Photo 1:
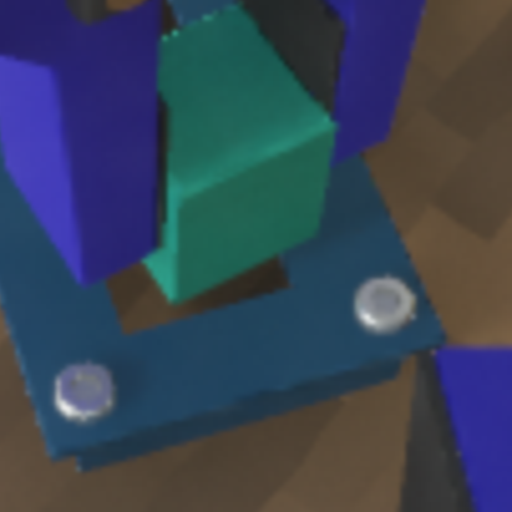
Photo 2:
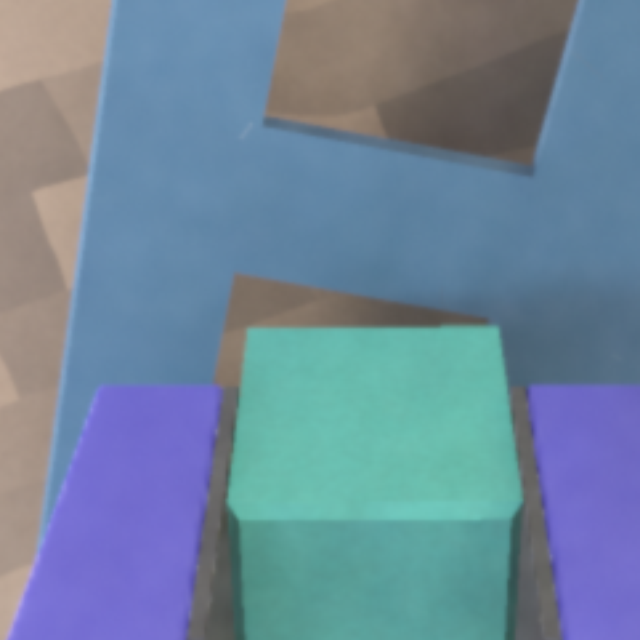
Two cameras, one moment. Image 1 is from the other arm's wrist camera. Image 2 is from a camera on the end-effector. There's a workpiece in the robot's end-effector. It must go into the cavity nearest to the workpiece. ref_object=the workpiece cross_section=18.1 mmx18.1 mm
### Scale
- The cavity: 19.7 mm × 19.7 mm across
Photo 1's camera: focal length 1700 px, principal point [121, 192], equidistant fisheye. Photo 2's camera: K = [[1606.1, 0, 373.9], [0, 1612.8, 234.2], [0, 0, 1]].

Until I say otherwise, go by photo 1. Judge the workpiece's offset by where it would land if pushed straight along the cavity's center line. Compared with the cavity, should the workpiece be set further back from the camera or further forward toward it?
Further forward
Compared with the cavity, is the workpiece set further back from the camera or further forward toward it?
Further back
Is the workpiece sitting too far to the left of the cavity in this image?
No
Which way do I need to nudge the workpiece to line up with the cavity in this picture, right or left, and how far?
Left, 2.1 mm
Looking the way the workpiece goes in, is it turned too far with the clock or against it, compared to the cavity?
Against it
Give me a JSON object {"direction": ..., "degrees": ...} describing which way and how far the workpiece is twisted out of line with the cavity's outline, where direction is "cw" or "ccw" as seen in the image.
{"direction": "ccw", "degrees": 12}
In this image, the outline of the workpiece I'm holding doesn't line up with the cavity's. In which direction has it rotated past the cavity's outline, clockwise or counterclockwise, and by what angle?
Counterclockwise, 12°.
